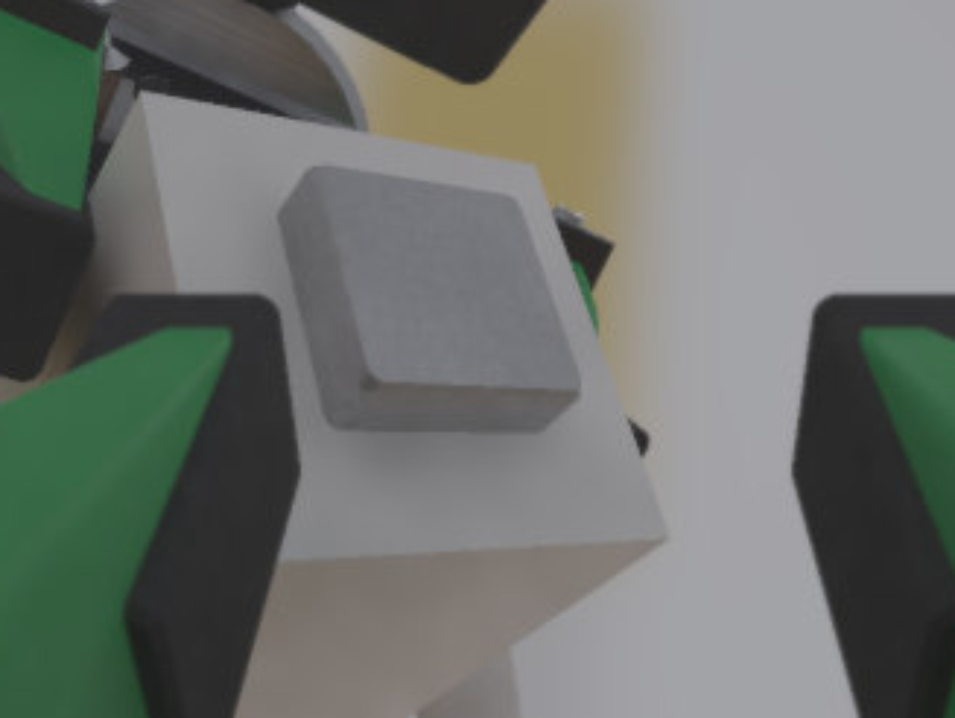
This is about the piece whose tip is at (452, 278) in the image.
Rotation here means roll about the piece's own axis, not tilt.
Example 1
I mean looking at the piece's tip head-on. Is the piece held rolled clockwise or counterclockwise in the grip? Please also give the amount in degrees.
Counterclockwise, 18.1°
